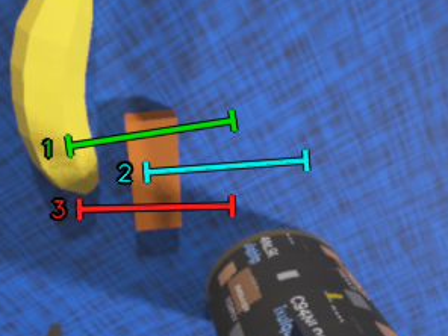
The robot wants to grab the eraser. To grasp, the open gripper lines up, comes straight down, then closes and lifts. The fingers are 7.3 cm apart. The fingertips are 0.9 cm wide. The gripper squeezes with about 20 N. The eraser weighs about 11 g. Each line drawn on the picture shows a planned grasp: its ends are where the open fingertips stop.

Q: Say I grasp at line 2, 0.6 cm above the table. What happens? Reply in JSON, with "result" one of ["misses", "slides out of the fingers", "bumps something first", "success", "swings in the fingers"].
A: {"result": "bumps something first"}
